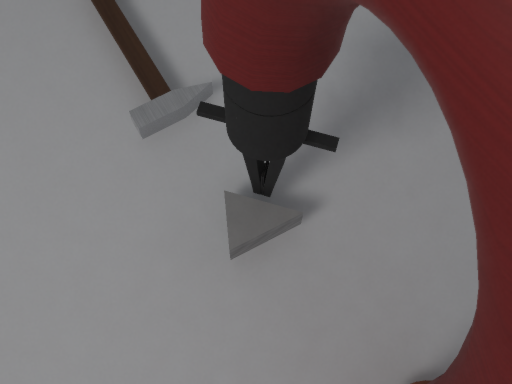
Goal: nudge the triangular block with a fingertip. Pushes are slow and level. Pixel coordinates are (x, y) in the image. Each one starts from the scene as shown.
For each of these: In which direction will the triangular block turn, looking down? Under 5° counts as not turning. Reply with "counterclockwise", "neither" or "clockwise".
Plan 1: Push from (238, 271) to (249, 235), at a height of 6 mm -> clockwise
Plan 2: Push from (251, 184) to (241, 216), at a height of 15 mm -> counterclockwise
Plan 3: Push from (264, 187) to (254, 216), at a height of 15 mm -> neither
